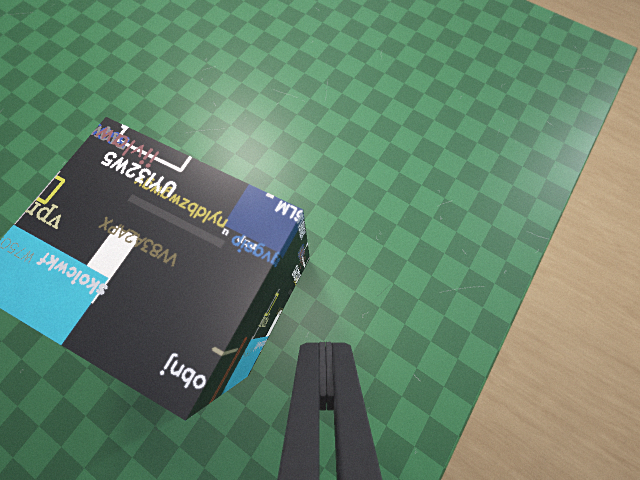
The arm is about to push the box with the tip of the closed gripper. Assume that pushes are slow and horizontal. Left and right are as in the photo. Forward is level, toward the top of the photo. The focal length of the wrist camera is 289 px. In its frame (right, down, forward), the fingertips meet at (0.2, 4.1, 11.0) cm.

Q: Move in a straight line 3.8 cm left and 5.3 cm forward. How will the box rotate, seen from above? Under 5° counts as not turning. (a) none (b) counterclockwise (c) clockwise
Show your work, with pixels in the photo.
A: The push goes from (325, 348) to (235, 216).
In the photo, it goes mostly up.
The center of mass is at (188, 267). Projected to the push's height, it's at (169, 258).
The push's line passes right of the center of mass.
Pushing up, right of the center of mass, turns it counterclockwise.
Answer: b
